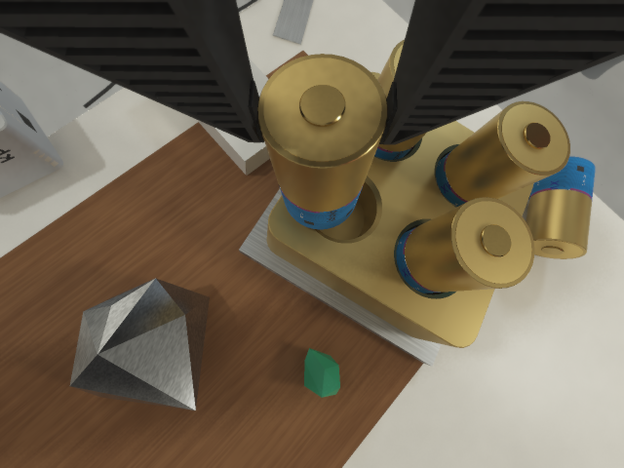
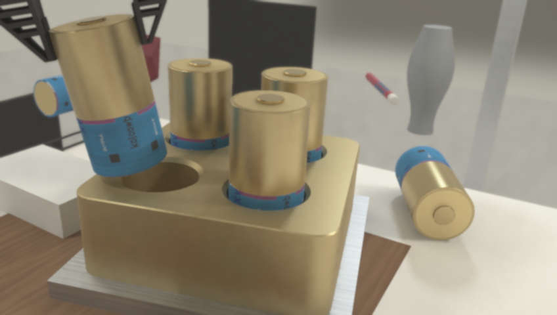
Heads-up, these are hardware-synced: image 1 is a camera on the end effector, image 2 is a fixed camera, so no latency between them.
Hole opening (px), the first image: [343, 203]
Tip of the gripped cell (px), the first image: [320, 194]
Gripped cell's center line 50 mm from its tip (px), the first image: [321, 131]
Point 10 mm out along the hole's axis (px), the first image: [349, 196]
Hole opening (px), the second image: [160, 173]
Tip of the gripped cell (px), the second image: [130, 160]
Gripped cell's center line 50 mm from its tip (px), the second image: [99, 49]
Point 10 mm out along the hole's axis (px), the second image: [159, 152]
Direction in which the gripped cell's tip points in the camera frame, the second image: [0.13, 0.89, 0.43]
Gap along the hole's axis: 6.9 mm
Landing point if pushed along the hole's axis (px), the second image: [131, 174]
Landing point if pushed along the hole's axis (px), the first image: [317, 199]
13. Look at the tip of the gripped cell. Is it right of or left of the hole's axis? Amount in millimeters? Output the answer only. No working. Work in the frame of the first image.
Left, 12.7 mm
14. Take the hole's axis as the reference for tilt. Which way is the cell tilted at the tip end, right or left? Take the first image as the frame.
Right
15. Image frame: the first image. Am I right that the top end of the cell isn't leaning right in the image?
Yes
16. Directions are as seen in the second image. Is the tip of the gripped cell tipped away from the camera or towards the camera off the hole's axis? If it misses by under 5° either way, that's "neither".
neither
